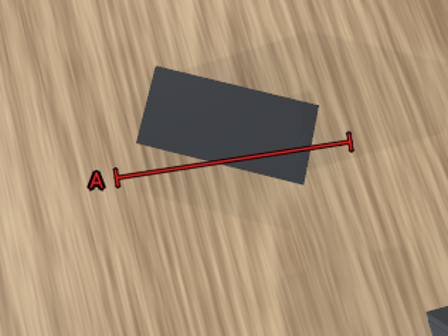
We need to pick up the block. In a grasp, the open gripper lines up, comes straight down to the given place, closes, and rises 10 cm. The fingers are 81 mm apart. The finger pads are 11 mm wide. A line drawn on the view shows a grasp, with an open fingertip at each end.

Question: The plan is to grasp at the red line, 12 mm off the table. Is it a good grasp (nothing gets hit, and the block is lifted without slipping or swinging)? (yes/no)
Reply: no
